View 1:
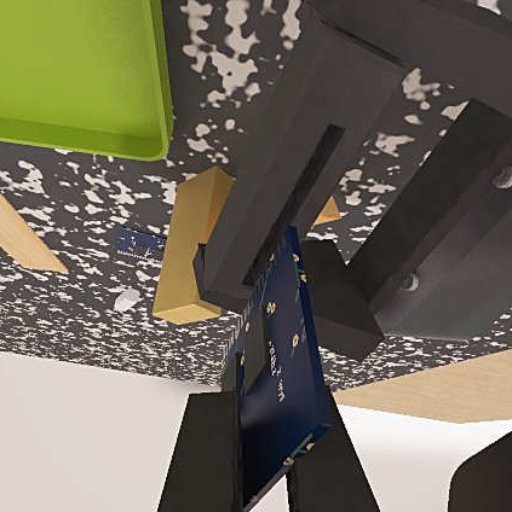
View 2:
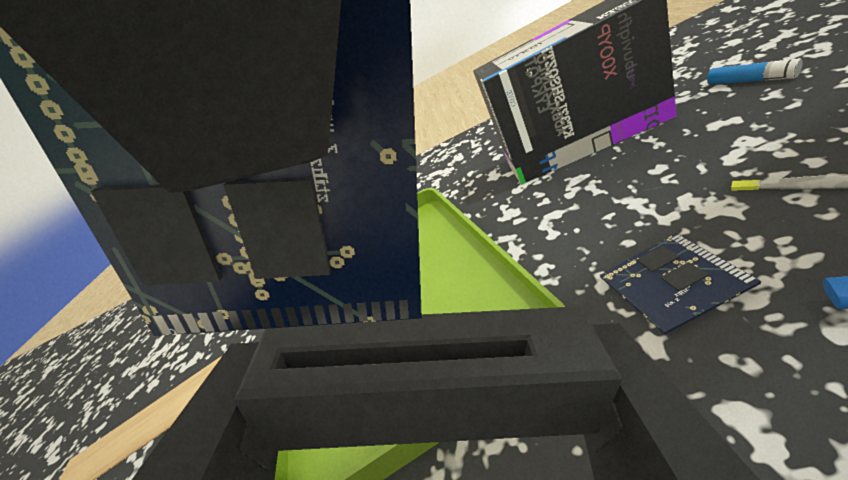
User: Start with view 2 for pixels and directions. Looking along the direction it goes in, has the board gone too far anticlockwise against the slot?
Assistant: Yes
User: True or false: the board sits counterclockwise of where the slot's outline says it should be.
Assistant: True.
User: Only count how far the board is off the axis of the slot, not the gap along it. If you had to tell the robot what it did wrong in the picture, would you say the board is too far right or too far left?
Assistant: I'd say it's too far left.
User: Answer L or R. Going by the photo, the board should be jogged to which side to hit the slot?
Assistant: R
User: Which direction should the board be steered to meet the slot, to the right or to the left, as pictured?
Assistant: It should be steered to the right.
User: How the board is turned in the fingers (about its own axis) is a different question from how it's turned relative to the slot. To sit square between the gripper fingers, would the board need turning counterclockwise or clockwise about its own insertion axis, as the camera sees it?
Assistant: Counterclockwise
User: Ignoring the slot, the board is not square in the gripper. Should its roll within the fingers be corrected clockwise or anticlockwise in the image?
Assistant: Anticlockwise
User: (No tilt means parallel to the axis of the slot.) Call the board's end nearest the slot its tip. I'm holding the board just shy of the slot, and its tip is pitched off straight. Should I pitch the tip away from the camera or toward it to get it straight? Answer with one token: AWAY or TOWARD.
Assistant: AWAY
